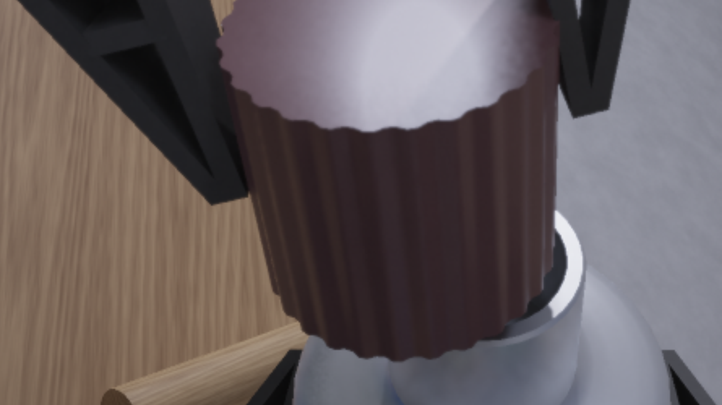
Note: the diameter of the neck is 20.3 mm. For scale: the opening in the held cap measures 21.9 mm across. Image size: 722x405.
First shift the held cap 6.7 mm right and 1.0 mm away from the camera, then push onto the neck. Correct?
Yes. It's already straight, so go ahead.
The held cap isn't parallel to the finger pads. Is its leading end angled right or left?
left
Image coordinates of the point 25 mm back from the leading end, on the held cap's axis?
[390, 23]
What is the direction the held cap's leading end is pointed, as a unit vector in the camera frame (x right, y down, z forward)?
[0.02, 0.81, 0.59]
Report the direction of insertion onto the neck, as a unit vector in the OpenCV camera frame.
[-0.01, 0.79, 0.61]
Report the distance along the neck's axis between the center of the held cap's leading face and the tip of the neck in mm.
3.7 mm
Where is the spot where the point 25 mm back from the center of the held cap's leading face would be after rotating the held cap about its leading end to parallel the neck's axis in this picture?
[399, 29]
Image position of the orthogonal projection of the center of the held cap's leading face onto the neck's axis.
[483, 231]
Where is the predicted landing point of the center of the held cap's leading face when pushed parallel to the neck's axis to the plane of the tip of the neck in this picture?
[413, 268]
